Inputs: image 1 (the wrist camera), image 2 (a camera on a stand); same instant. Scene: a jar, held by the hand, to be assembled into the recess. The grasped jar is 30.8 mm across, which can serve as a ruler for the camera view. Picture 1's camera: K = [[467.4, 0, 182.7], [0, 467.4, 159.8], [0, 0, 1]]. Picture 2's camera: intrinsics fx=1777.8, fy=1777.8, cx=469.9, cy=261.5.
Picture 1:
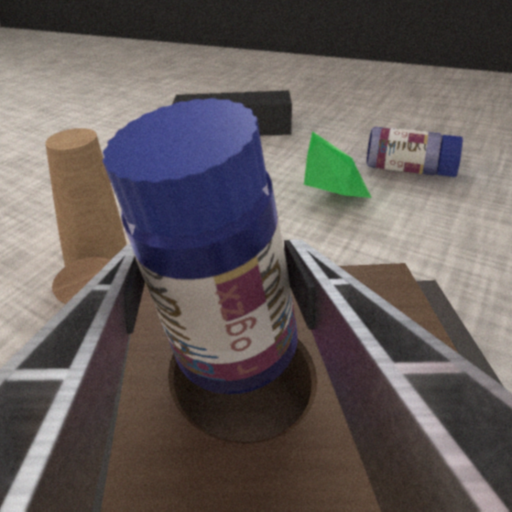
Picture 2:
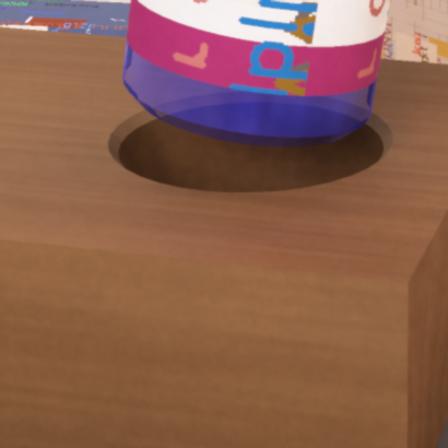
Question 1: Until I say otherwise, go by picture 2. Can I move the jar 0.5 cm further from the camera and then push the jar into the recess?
No. Tilt the jar's rear end 9° to the left, pivoting on its bottom. Then make that move, and slide it straight in.

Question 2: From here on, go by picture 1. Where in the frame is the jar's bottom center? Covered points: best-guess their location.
(235, 339)

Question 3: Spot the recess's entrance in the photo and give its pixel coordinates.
(241, 370)

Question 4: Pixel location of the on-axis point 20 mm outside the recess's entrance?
(238, 310)

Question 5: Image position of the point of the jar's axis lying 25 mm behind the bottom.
(215, 268)

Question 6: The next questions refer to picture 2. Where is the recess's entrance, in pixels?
(251, 138)

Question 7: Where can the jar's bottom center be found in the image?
(246, 108)

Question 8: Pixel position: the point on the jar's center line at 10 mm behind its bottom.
(256, 31)

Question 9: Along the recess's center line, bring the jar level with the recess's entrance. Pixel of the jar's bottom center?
(247, 151)

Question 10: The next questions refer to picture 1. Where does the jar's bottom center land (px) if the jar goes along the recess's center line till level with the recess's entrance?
(236, 355)

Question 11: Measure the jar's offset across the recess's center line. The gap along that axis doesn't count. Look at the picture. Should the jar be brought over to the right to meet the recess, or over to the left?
right

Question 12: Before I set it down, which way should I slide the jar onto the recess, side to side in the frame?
Right
